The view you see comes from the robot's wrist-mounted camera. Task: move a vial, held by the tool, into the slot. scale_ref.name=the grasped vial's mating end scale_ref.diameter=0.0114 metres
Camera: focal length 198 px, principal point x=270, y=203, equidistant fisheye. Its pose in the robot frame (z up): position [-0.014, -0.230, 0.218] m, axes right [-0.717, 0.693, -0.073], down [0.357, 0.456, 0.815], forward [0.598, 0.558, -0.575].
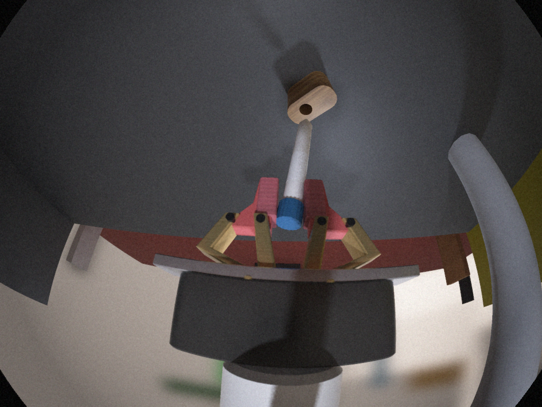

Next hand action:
Swing the vial's tail end 8° to the right, pivoting on its leading end. Move the vial 1.0 mm to the right. Then push it straight in.
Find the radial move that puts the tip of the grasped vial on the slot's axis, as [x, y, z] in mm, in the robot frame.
[-0.9, 0.4, 0.0]
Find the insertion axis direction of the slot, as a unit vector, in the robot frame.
[0.00, 0.00, -1.00]
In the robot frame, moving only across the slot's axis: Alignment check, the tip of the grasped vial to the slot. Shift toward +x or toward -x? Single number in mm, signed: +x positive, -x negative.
-0.9
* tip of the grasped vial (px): x=306, y=120
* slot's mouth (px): x=305, y=109
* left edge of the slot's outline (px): x=299, y=110
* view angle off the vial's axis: 31°
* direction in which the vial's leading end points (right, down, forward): [0.21, -0.81, 0.55]
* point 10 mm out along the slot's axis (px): x=306, y=114
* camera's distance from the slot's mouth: 19.4 cm
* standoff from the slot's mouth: 19.9 mm
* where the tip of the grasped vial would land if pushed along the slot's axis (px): x=304, y=109
